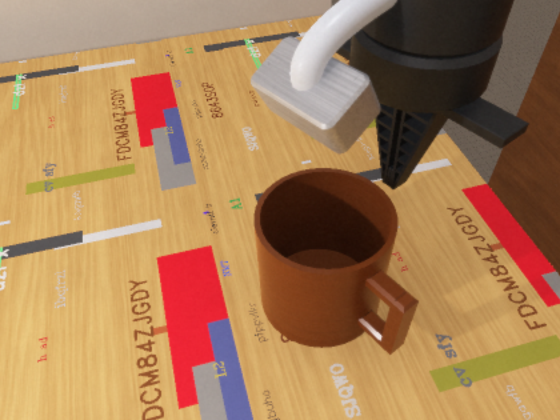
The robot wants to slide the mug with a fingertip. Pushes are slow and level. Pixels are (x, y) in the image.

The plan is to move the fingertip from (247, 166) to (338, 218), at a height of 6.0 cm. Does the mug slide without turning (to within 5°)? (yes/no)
no

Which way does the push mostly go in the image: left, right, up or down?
right
